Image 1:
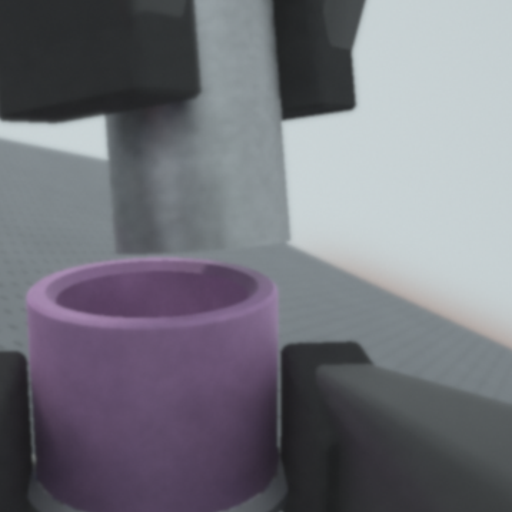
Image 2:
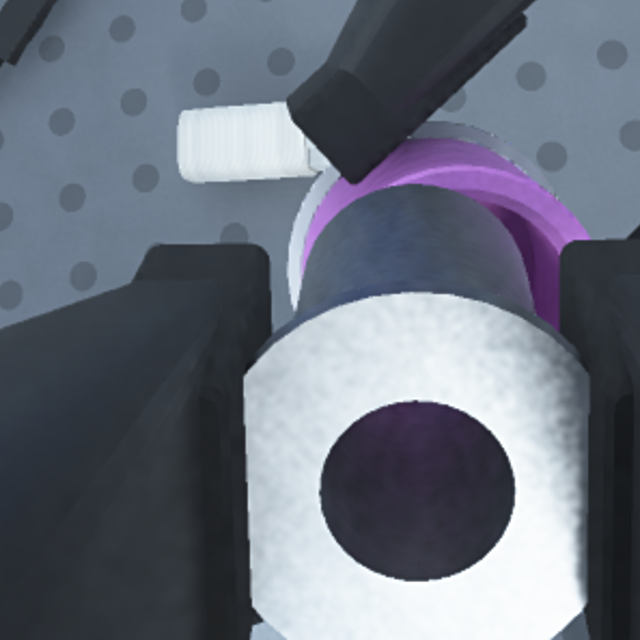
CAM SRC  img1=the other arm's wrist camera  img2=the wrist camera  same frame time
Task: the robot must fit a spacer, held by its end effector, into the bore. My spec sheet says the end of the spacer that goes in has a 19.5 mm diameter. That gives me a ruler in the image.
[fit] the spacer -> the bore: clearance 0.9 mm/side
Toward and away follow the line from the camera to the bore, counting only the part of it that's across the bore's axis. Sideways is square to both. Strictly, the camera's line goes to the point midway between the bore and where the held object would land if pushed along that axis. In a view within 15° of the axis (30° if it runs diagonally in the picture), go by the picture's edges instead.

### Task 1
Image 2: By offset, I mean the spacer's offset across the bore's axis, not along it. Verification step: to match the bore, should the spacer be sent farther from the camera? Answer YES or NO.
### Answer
YES

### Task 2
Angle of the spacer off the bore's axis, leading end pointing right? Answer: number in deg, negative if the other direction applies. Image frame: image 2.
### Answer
+9

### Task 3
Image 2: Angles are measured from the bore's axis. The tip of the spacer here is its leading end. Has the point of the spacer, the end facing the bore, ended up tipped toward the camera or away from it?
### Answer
Toward the camera

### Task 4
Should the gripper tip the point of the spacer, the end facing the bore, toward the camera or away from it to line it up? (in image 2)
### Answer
Away from it
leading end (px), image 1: (202, 246)
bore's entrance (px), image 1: (151, 285)
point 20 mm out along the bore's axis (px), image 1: (146, 104)
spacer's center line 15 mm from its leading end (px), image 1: (192, 112)
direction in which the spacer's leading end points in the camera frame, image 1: [0.08, 1.00, -0.02]
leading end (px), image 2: (414, 292)
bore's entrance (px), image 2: (461, 319)
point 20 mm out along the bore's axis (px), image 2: (500, 391)
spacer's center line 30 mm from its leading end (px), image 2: (417, 482)
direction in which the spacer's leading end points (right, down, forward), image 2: [0.01, -0.17, 0.99]
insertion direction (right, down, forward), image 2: [-0.09, -0.01, 1.00]
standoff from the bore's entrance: 4 mm
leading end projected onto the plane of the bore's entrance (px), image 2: (409, 281)
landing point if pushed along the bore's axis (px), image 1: (203, 281)
